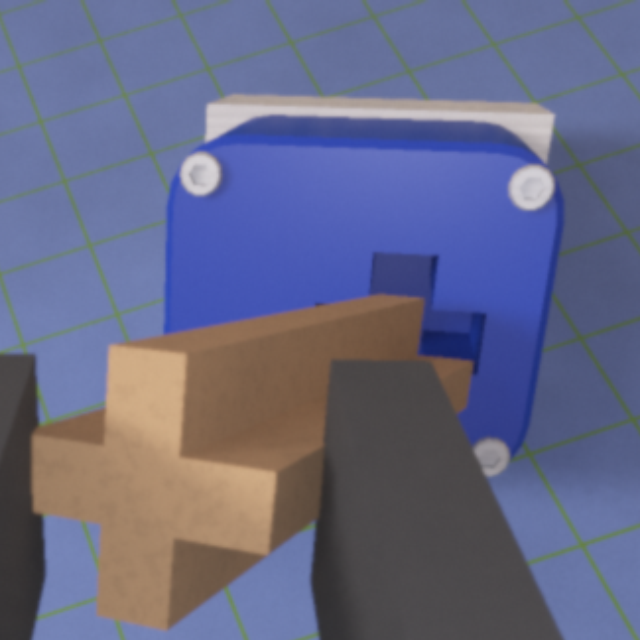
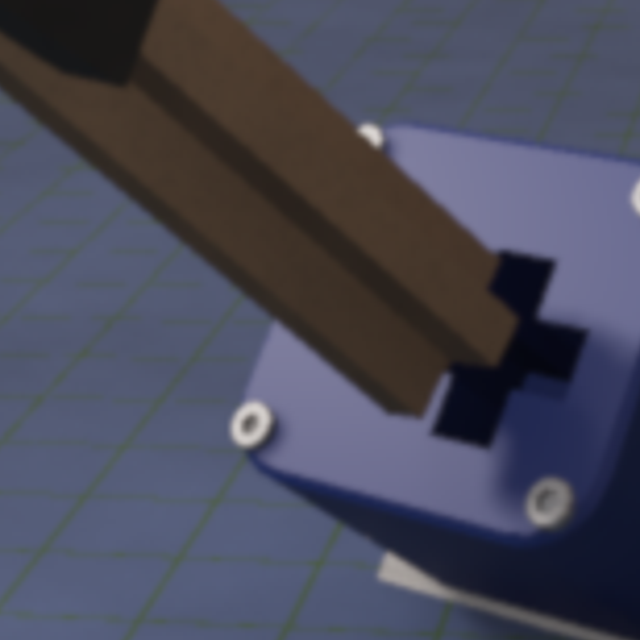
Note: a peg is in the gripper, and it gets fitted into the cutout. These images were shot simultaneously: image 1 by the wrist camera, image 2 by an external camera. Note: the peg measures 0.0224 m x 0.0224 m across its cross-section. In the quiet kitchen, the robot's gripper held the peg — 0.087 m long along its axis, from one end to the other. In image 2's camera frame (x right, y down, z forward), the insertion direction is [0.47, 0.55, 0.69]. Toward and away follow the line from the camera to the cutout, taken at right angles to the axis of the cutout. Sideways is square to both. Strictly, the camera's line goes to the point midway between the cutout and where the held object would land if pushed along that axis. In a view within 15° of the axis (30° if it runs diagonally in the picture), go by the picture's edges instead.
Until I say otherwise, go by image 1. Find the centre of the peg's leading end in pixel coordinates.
x=392, y=375

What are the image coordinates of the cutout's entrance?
x=396, y=339

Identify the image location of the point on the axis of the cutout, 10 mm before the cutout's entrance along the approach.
x=395, y=355

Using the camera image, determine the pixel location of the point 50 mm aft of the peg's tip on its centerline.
x=285, y=424

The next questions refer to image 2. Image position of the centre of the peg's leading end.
x=444, y=335

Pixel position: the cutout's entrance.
x=494, y=346

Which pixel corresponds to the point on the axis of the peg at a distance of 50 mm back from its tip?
x=178, y=102

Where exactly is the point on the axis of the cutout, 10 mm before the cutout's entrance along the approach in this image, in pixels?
x=456, y=316

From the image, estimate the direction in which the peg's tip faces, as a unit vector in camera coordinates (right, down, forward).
[0.59, 0.65, 0.48]

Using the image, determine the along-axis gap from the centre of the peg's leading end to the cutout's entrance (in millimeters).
10.7 mm

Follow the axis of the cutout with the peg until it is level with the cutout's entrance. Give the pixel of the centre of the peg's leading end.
x=485, y=367

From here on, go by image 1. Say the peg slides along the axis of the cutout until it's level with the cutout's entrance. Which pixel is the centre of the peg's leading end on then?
x=393, y=357

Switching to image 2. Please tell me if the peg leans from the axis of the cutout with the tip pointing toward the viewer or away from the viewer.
toward

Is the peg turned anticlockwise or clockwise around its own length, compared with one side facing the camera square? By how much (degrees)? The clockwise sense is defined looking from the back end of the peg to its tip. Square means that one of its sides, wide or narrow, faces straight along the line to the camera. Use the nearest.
anticlockwise, 22°
